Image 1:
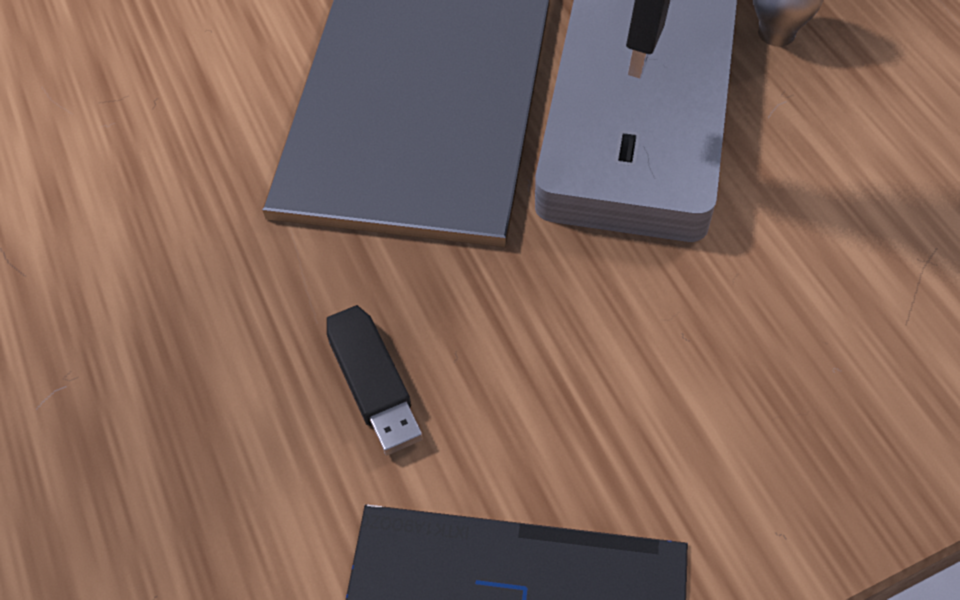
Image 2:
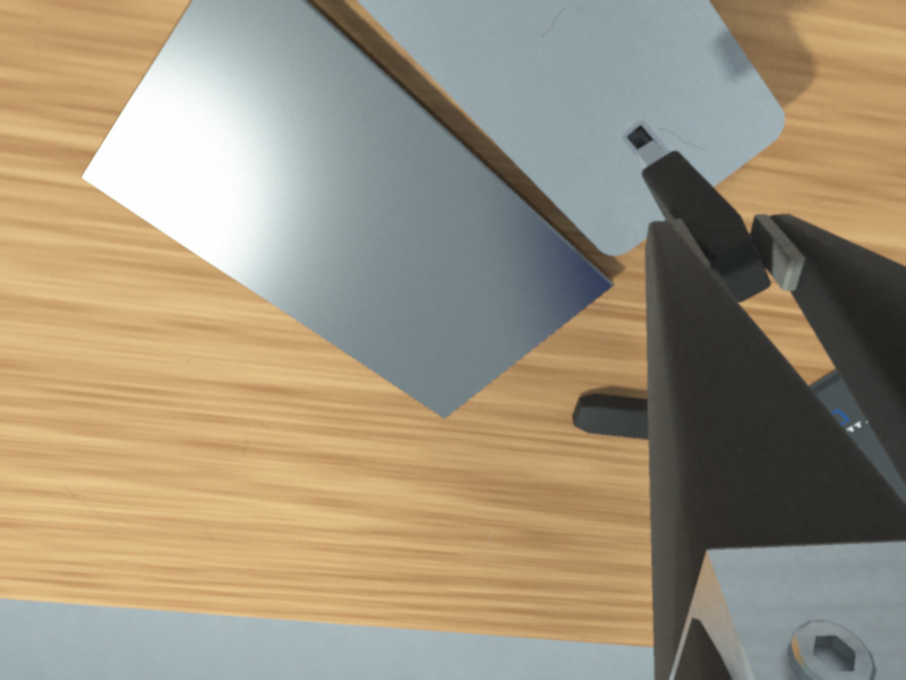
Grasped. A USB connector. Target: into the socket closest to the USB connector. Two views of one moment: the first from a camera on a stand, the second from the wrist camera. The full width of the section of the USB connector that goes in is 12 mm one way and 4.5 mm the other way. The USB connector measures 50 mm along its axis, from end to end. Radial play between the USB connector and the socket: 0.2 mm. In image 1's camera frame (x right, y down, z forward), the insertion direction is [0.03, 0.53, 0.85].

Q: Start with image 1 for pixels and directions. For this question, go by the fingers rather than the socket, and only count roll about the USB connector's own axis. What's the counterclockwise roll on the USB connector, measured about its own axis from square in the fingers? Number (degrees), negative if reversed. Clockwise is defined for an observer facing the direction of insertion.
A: 31
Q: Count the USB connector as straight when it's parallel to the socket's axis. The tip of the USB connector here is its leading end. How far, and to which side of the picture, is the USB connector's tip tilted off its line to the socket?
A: 3° to the left
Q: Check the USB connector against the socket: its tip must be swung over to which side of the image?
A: Right
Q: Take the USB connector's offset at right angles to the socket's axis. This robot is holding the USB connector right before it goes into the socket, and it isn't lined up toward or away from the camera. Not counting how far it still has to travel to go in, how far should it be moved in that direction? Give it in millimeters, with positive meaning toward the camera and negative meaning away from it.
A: +9 mm
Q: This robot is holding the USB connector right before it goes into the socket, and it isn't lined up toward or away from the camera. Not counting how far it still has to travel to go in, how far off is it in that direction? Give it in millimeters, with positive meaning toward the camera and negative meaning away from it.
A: -9 mm
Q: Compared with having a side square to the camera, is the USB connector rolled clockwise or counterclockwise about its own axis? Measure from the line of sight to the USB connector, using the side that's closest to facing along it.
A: Clockwise
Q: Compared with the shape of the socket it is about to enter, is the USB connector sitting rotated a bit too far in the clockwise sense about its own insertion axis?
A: Yes
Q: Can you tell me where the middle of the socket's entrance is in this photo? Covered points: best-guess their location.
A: (627, 147)
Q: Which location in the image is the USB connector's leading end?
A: (639, 64)
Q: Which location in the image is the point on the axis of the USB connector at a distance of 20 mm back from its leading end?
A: (649, 16)
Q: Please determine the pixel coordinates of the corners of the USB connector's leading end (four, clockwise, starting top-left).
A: (637, 49), (651, 53), (640, 79), (626, 75)
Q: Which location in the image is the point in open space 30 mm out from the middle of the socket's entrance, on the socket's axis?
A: (636, 85)
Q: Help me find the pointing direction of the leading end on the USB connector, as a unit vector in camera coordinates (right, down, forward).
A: [-0.02, 0.52, 0.85]
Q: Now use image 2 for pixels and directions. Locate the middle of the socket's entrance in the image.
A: (646, 146)
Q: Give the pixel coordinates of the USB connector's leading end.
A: (655, 166)
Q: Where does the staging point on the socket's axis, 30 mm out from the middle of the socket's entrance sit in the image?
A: (678, 193)
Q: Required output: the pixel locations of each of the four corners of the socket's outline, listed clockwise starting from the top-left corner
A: (625, 136), (640, 123), (667, 155), (652, 168)
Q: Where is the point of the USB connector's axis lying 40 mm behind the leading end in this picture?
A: (721, 246)
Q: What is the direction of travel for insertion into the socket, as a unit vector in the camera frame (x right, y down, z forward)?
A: [-0.01, -0.60, 0.80]
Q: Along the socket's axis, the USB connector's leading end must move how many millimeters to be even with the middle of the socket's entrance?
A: 30 mm
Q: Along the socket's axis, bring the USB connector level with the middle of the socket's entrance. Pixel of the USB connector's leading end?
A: (626, 122)
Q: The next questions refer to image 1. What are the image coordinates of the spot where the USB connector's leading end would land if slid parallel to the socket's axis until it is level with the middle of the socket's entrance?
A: (630, 127)
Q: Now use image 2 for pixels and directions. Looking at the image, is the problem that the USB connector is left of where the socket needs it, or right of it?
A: It's left of it.
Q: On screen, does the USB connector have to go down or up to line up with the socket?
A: Down
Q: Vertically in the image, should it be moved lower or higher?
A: Lower
